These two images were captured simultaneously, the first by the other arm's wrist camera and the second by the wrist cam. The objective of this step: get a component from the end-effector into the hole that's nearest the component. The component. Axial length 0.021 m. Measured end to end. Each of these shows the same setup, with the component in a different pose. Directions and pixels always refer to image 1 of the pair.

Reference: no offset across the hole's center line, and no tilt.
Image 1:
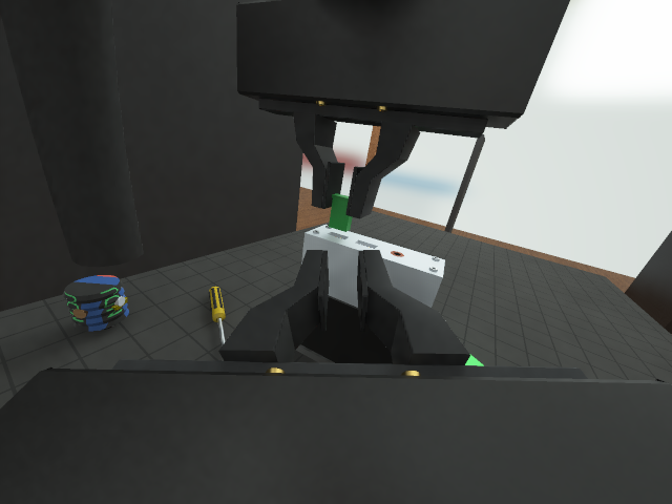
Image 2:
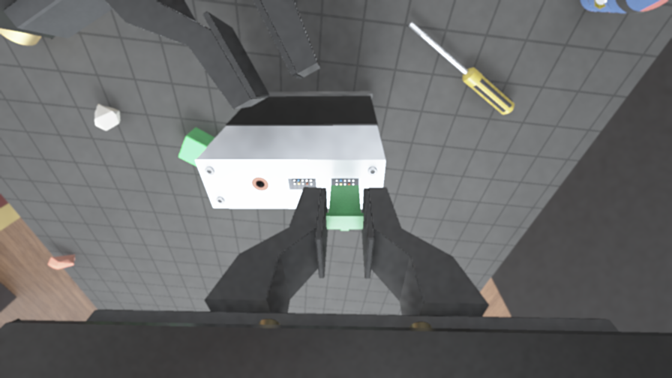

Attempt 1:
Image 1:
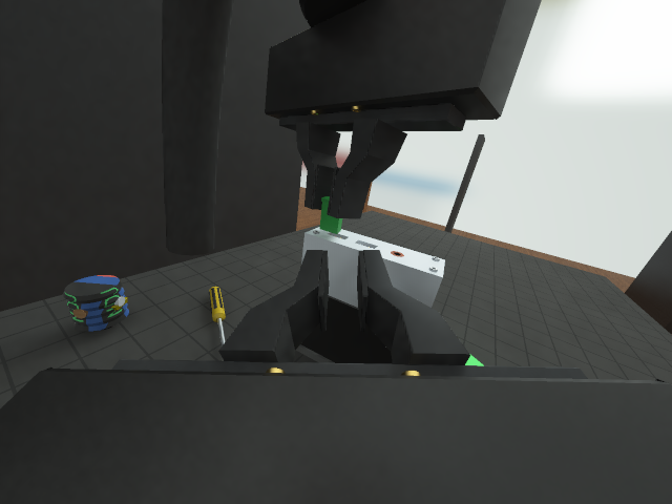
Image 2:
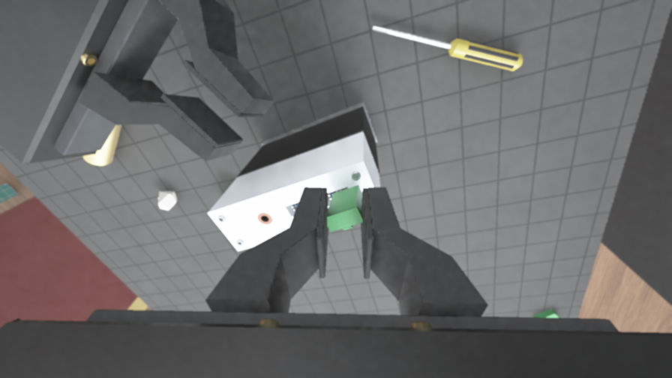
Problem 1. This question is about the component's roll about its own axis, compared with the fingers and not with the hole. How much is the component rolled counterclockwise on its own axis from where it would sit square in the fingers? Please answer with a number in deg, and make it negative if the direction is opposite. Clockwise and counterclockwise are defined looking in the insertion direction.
+24
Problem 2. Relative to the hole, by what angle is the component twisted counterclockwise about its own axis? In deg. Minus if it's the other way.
+3
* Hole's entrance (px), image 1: (338, 235)
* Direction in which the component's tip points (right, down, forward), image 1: [-0.13, 0.87, 0.48]

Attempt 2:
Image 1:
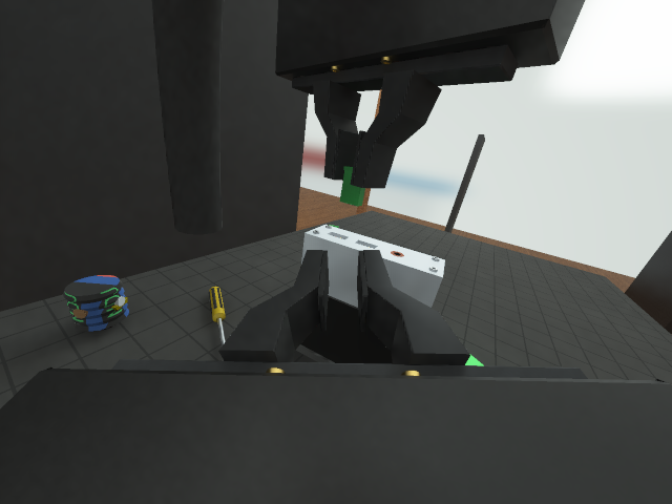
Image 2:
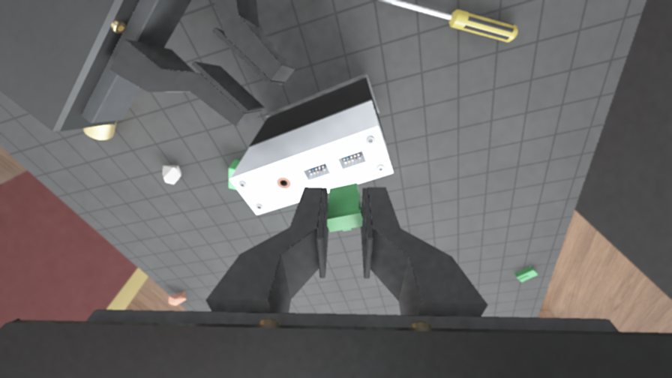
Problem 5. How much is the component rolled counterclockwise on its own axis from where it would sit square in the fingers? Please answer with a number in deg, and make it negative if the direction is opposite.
+15
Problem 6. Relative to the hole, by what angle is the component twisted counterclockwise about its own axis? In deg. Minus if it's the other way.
-6
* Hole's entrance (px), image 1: (338, 235)
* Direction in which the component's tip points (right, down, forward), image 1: [-0.15, 0.91, 0.39]

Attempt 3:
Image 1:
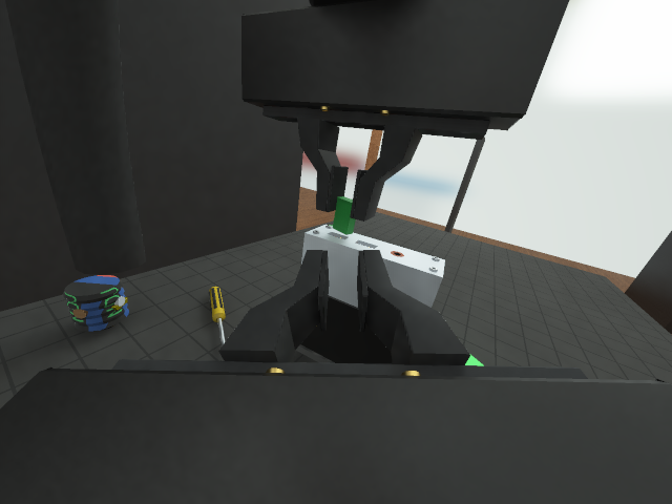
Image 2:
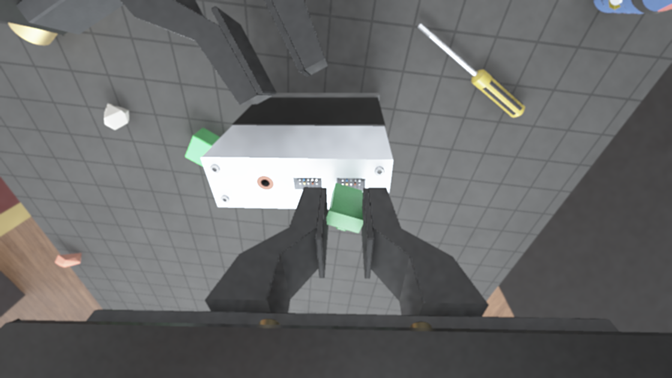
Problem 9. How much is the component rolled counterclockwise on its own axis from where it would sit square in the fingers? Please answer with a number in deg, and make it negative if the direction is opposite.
-17
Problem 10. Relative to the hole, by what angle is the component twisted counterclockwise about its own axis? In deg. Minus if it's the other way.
-17
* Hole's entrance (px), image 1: (338, 235)
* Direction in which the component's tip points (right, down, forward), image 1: [-0.17, 0.89, 0.42]
